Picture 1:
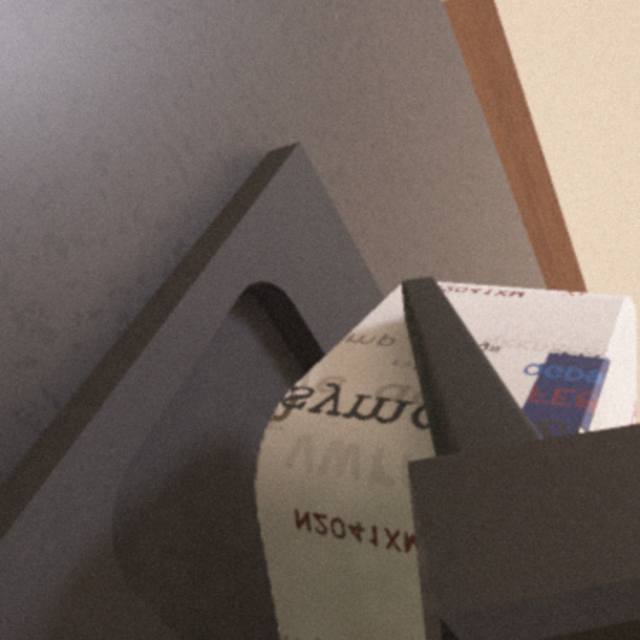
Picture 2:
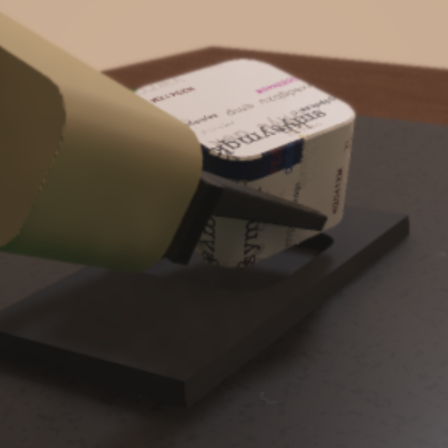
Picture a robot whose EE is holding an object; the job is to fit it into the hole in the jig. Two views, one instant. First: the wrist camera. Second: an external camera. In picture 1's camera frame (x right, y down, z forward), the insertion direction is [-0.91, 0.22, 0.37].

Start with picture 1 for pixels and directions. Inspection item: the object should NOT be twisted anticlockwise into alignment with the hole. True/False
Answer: False
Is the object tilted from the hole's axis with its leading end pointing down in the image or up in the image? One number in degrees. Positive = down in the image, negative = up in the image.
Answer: -14
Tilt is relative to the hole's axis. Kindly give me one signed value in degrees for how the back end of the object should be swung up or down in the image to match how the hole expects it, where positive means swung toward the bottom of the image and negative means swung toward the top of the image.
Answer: -14°
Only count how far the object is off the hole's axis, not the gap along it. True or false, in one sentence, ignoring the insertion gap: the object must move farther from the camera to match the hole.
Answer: False, it must not move farther from the camera.
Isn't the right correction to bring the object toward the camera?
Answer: Yes
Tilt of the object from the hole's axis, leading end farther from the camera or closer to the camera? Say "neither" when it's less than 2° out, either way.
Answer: Closer
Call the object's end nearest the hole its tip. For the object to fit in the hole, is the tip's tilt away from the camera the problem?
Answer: No
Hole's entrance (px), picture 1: [282, 489]
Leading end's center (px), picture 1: [369, 486]
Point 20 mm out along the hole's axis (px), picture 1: [384, 478]
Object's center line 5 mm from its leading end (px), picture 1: [396, 491]
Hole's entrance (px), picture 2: [231, 250]
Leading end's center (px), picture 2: [235, 207]
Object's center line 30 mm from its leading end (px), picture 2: [240, 130]
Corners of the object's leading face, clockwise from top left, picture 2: [120, 198], [243, 152], [352, 217], [226, 276]
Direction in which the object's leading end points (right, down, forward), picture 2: [-0.05, 0.88, 0.48]
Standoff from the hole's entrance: 16 mm
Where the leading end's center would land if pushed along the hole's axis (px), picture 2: [238, 251]
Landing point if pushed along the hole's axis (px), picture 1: [290, 494]
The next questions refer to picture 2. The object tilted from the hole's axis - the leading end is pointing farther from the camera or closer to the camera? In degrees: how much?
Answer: Farther, 14°
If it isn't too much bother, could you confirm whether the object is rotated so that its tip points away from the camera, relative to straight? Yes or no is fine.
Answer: Yes
